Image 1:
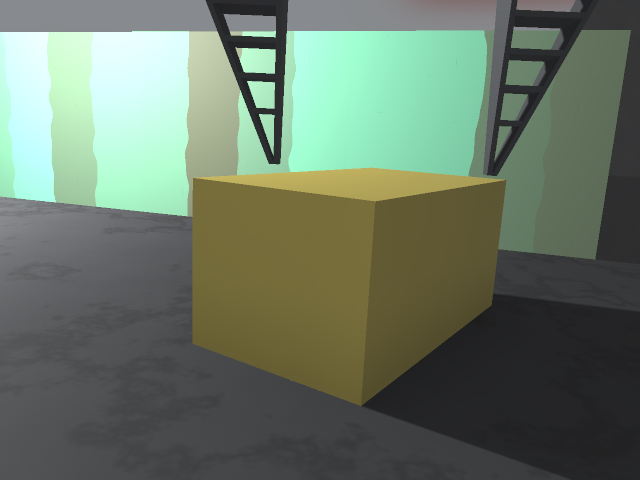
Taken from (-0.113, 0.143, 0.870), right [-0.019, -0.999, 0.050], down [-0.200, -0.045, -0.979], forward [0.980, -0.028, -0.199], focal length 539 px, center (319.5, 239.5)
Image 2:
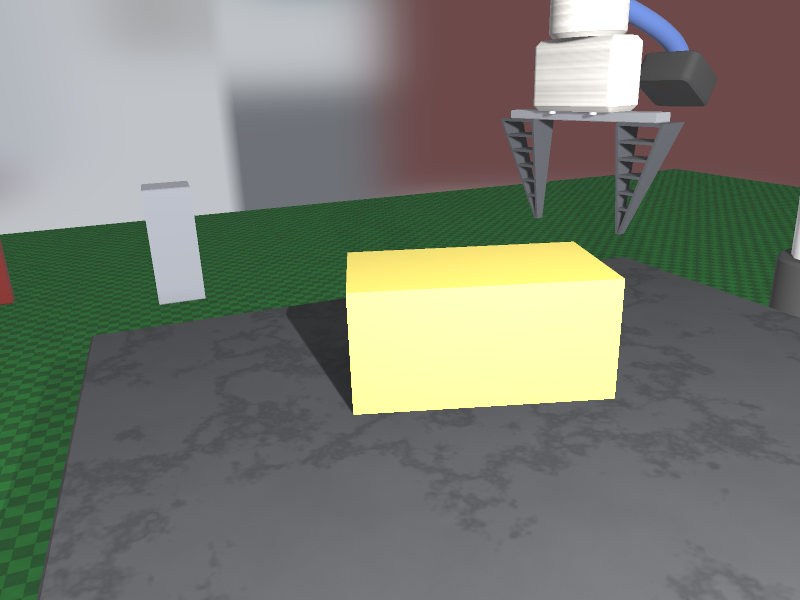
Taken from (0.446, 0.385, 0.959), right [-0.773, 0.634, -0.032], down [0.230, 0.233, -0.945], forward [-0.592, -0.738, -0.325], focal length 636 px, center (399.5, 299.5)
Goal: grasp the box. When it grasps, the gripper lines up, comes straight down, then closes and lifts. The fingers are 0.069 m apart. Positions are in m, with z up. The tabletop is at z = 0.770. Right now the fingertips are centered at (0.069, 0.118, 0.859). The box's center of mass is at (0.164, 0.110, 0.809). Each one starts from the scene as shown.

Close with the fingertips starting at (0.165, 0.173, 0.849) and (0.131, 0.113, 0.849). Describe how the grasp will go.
The fingers miss it, and close on air.

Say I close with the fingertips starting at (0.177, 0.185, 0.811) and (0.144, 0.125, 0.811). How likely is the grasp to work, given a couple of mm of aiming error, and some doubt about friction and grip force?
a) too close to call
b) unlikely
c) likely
b

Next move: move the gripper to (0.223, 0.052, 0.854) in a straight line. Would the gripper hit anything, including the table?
No

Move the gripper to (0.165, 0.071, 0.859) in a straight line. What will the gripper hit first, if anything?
Nothing

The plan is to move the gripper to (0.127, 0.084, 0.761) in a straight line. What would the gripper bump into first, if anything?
The box
